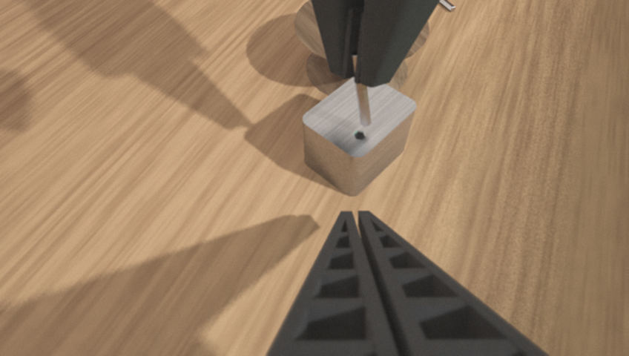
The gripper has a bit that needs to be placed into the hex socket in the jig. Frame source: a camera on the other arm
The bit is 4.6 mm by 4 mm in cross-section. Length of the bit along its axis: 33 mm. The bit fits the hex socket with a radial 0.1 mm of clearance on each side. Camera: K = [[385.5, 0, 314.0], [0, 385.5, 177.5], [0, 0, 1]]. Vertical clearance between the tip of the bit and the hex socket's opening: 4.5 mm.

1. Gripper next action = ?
Tilt the bit's top 12° right and 6° to the near side, pivoting on its tip. Shift the bit 2.0 mm left and 2.7 mm to the near side. Then guide it straight in.
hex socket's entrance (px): (359, 135)
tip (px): (366, 123)
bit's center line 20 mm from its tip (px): (360, 83)
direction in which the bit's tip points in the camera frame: [0.20, 0.68, 0.71]
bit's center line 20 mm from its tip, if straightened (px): (371, 87)
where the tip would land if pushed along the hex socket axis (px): (364, 131)
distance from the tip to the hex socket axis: 3.3 mm
